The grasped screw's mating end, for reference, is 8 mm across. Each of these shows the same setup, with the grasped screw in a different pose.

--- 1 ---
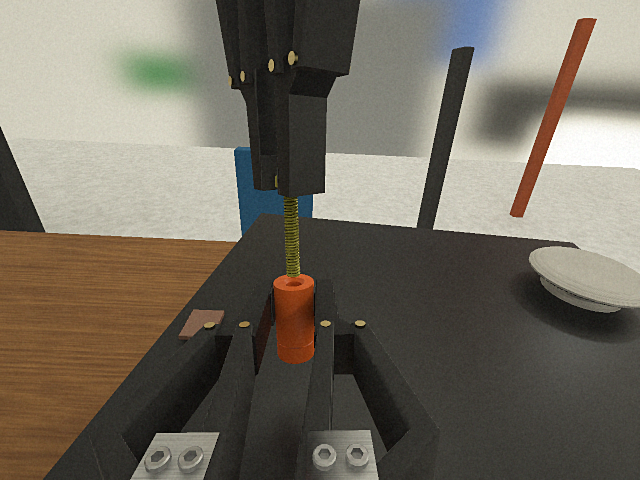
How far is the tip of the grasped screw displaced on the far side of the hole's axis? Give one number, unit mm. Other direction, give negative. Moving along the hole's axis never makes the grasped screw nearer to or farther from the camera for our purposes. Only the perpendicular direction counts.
0
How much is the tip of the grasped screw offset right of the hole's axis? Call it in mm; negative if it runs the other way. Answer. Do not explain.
0
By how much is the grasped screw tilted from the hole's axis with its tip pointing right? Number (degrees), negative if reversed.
0
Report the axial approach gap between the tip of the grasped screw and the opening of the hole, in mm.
4 mm

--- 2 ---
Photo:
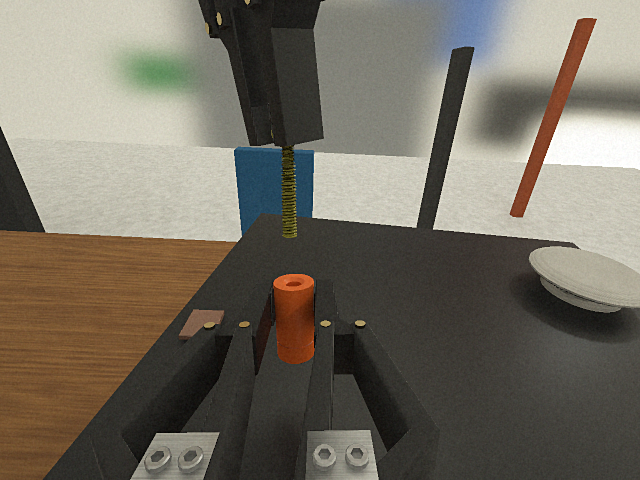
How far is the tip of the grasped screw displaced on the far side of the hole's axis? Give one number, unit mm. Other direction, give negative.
-3
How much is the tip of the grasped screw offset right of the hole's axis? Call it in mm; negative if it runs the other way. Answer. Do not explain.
-1
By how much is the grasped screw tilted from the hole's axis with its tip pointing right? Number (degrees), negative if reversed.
-1
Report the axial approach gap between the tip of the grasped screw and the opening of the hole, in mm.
28 mm

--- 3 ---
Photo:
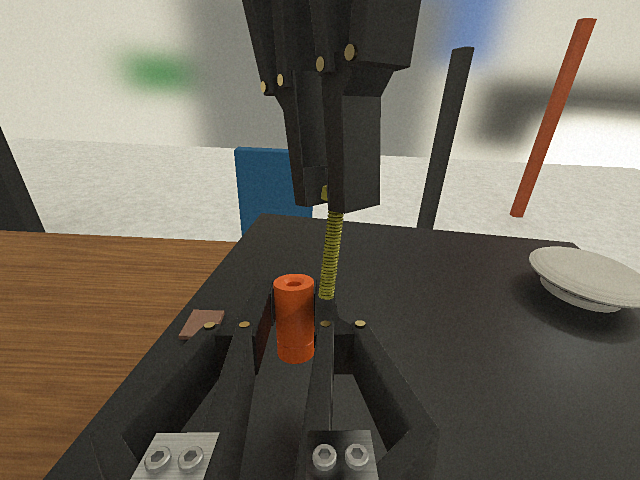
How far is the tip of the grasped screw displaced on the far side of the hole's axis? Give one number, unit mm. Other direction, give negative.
-21
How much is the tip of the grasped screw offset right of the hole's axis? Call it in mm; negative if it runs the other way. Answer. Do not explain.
17
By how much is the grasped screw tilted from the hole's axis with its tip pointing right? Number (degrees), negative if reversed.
-6
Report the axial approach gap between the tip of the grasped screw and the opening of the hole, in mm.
1 mm

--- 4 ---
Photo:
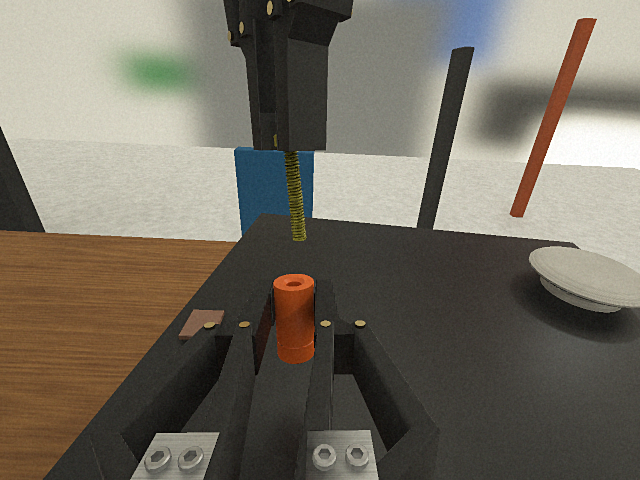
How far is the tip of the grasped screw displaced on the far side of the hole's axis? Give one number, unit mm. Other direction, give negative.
3
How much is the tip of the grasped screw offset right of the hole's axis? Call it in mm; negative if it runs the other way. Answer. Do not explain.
4
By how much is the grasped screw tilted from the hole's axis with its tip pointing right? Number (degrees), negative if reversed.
4
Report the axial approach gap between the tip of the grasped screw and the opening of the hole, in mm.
25 mm

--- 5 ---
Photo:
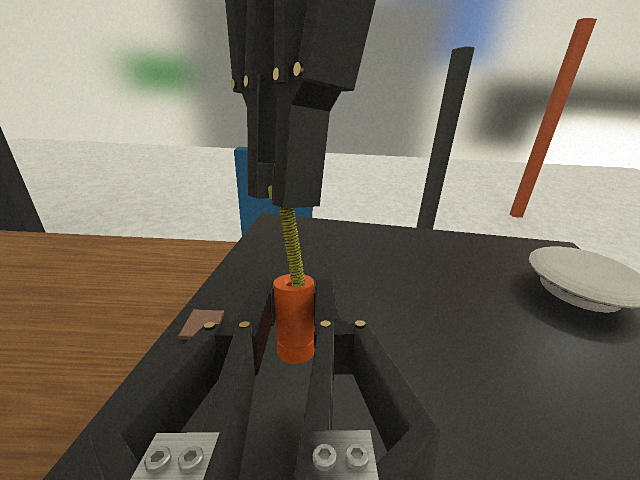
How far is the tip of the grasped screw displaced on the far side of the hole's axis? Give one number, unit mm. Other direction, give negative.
-5
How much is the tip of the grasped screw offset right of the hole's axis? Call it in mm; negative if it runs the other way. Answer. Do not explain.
3
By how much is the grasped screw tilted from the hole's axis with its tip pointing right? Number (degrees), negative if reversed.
7
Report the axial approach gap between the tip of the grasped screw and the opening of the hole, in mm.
1 mm

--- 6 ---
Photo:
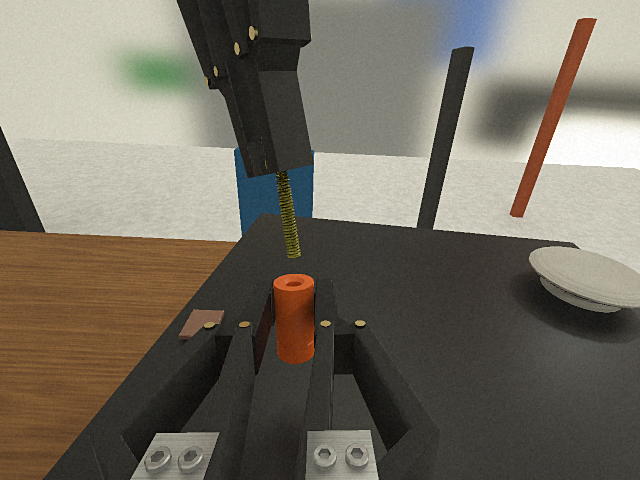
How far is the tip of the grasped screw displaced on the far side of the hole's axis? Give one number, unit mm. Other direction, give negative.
5
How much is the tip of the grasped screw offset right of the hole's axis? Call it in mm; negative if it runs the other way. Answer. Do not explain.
1
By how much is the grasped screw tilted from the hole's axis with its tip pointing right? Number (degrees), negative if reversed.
6
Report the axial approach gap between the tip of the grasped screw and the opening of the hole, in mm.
14 mm

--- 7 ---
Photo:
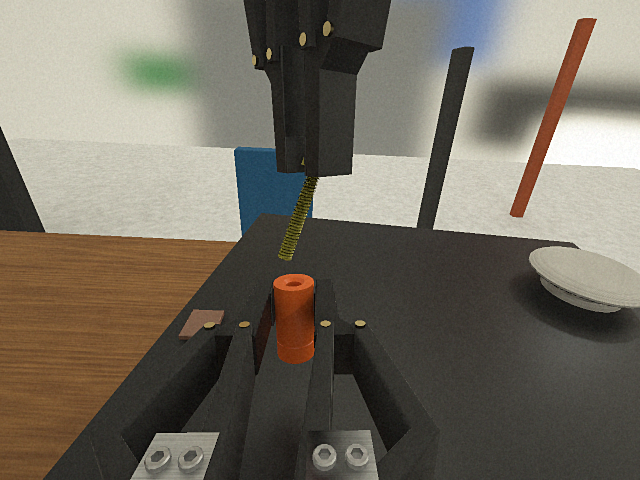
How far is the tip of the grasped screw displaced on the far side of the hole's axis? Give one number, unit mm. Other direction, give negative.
-3
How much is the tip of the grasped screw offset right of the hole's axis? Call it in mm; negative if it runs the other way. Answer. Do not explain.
-5
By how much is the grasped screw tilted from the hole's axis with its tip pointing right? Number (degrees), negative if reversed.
-21
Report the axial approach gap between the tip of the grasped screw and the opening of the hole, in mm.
16 mm

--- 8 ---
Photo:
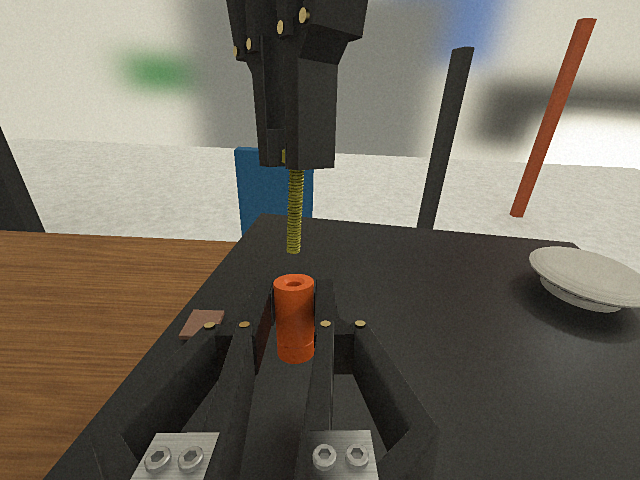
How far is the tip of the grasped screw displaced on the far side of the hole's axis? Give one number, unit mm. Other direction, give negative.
4
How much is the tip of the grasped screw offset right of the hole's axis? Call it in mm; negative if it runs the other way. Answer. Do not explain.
0
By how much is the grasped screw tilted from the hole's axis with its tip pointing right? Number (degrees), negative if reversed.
-4
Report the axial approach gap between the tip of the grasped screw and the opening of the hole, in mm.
17 mm
